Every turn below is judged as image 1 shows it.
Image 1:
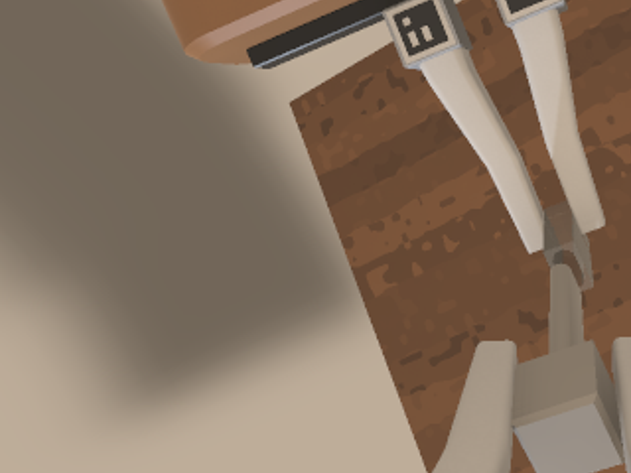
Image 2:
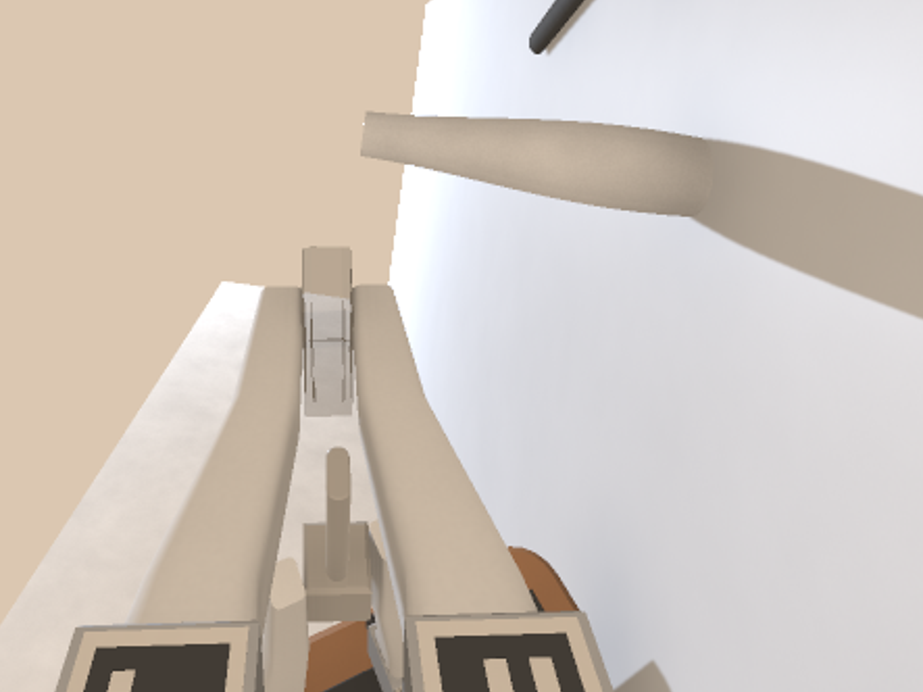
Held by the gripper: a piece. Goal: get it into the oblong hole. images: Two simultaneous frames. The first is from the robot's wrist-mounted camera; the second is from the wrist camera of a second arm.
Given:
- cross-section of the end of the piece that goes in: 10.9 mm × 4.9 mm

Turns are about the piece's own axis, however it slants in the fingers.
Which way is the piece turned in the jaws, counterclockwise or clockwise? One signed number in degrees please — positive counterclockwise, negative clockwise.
20

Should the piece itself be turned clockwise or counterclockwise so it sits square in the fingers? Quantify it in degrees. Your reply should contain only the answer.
clockwise, 20°

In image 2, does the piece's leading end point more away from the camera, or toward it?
toward
